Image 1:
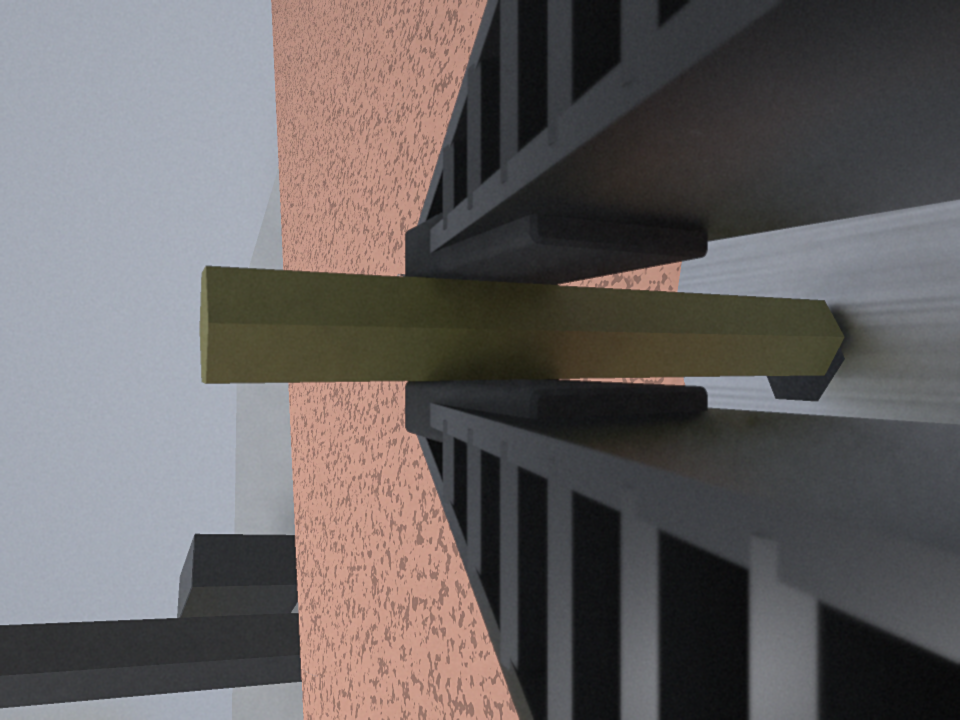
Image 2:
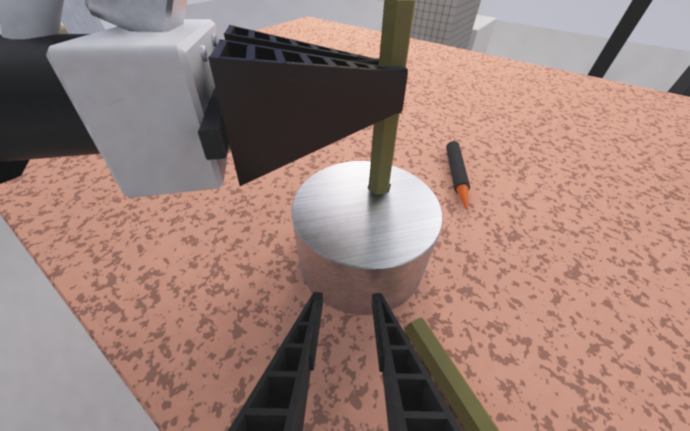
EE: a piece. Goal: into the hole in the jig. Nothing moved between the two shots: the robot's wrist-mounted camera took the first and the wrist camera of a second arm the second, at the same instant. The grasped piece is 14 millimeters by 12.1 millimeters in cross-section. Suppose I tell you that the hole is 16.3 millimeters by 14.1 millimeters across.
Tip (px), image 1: [805, 338]
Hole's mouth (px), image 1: [799, 358]
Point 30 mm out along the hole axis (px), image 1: [666, 332]
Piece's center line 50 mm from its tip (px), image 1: [547, 333]
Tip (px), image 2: [378, 188]
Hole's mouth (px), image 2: [379, 186]
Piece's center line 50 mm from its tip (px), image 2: [388, 105]
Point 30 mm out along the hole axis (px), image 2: [384, 144]
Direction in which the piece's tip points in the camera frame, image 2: [-0.02, 0.78, 0.62]
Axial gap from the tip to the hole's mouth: 0.0011 m
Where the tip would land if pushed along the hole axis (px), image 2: [378, 189]
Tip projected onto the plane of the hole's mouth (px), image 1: [810, 339]
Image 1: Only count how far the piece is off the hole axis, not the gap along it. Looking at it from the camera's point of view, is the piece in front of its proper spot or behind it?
front
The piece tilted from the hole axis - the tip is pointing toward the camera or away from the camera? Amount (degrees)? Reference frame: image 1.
Toward, 1 degree
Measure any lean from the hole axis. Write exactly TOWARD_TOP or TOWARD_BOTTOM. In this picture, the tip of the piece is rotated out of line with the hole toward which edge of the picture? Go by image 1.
TOWARD_TOP
